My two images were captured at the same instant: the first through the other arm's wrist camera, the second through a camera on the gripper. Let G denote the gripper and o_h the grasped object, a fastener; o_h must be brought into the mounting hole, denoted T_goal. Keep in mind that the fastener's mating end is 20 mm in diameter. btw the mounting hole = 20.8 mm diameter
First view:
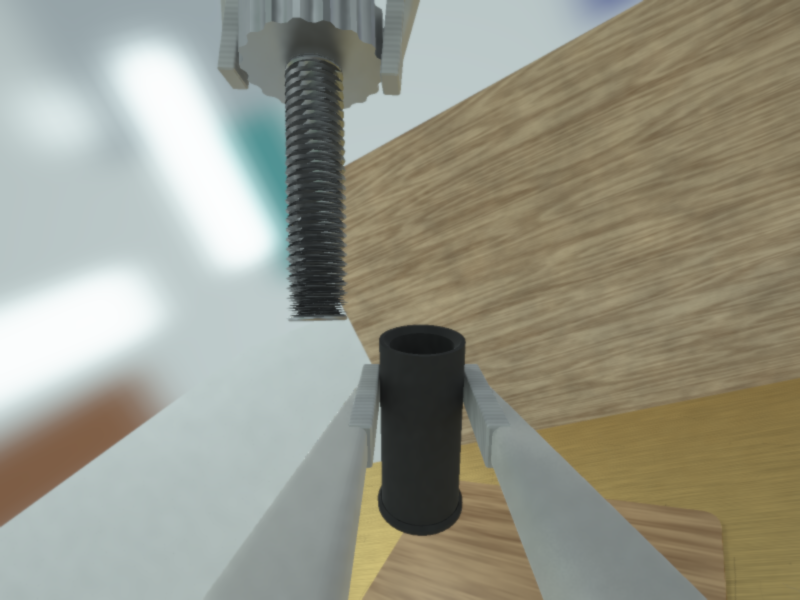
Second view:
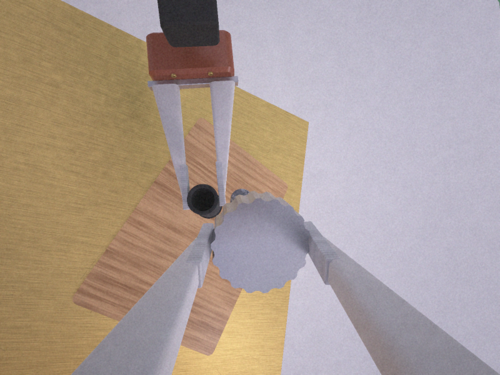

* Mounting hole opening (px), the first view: (422, 338)
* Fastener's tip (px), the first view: (317, 320)
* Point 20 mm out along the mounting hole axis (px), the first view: (422, 277)
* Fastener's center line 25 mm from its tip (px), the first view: (316, 244)
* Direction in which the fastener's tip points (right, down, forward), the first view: [0.03, 1.00, -0.06]
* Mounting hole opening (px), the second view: (202, 199)
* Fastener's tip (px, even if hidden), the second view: (241, 199)
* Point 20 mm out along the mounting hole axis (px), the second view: (199, 196)
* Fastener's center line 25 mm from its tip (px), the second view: (244, 206)
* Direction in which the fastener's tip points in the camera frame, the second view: [-0.13, -0.18, 0.98]
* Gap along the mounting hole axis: 4.8 mm
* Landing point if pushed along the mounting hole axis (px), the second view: (241, 199)
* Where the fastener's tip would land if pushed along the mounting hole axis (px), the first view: (318, 334)
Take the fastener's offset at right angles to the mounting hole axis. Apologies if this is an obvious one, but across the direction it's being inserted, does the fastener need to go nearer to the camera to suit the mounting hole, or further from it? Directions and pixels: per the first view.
nearer
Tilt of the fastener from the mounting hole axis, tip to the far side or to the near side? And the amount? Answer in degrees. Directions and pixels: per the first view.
Near side, 19°
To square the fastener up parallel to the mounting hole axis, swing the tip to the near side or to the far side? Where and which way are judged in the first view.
Far side
